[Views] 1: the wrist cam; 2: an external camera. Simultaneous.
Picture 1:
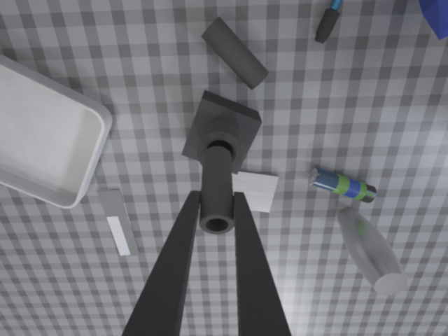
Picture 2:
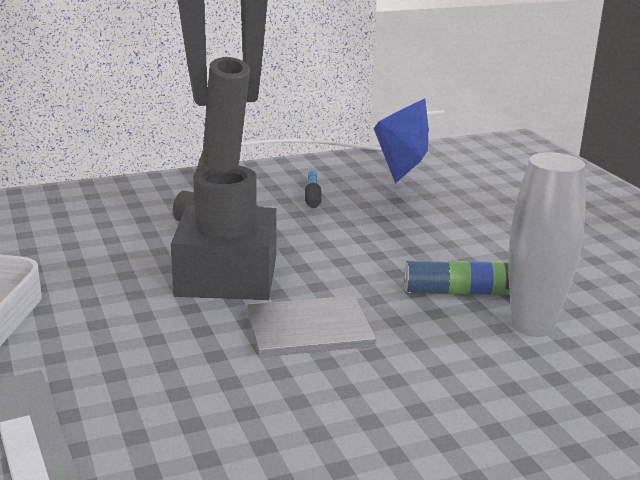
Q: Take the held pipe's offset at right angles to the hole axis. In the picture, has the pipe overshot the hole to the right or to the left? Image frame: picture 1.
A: It has overshot to the left.
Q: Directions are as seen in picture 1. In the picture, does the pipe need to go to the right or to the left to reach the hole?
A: It needs to go to the right.
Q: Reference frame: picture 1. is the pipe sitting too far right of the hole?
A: no
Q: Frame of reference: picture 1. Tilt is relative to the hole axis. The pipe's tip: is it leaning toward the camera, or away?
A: toward
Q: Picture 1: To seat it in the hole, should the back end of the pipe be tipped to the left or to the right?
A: left
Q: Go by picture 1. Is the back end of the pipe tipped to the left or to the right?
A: right
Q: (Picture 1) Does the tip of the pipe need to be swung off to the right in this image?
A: Yes.
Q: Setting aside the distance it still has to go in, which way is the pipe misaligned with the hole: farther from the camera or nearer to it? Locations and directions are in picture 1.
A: Nearer
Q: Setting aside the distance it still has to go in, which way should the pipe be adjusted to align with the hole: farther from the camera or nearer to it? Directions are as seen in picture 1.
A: Farther
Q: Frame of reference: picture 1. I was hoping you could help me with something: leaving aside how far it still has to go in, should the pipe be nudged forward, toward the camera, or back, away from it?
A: back
